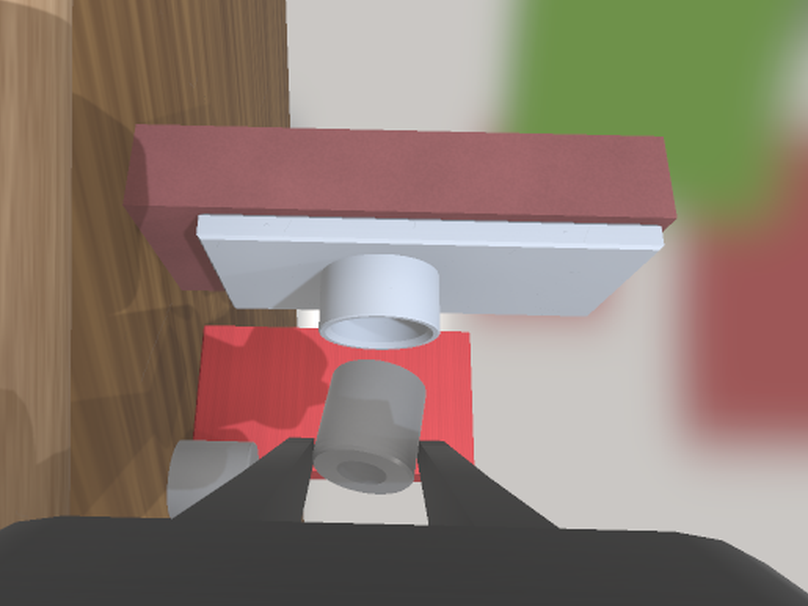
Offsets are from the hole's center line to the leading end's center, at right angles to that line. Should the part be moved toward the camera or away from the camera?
toward the camera
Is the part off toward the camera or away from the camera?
away from the camera
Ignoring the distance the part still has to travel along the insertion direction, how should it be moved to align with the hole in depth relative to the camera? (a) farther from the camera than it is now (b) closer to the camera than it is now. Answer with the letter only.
b
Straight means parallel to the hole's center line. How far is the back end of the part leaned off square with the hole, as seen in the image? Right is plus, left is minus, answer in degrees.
-9°
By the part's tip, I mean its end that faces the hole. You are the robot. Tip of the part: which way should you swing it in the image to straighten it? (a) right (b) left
b
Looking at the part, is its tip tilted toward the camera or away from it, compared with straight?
away
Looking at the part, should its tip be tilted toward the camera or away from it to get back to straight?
toward
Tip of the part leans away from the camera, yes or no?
Yes
